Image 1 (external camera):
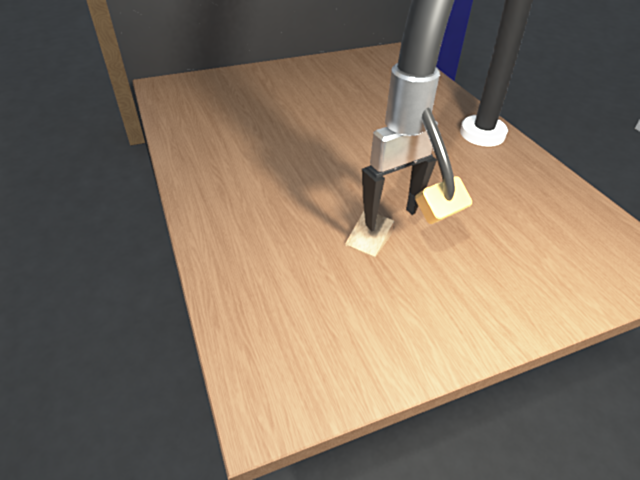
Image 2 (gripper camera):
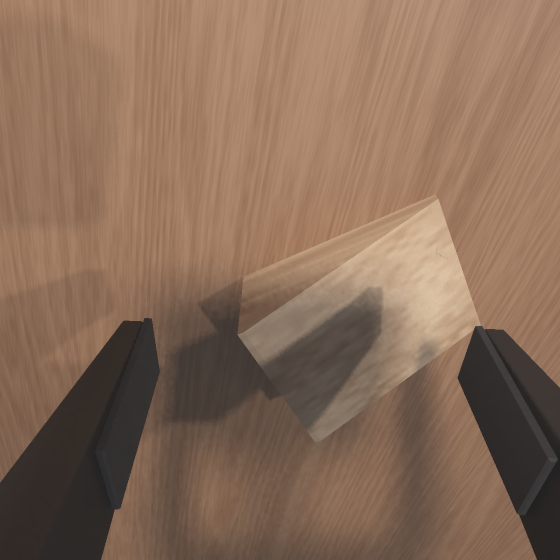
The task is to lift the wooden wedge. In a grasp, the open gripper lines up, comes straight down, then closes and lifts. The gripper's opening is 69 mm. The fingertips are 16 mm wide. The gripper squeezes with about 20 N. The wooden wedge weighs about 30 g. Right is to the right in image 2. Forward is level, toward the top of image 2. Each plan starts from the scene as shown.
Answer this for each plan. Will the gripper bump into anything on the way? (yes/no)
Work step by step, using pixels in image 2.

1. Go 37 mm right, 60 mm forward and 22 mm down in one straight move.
Path of the gripper's tip: (312, 348) to (509, 33)
Height above the table: 45 mm to 23 mm
Nothing is in the way.
Answer: no

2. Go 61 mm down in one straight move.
Path of the gripper's tip: (312, 348) to (300, 223)
Height above the table: 45 mm to -16 mm
After 37 mm, a finger hits the wooden wedge at (418, 286).
Answer: yes

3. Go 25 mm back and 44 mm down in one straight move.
Path of the gripper's tip: (312, 348) to (300, 314)
Height above the table: 45 mm to 1 mm
After 38 mm, a finger hits the wooden wedge at (411, 342).
Answer: yes

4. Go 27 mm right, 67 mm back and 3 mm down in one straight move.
Path of the gripper's tip: (312, 348) to (391, 506)
Height above the table: 45 mm to 43 mm
Nothing is in the way.
Answer: no
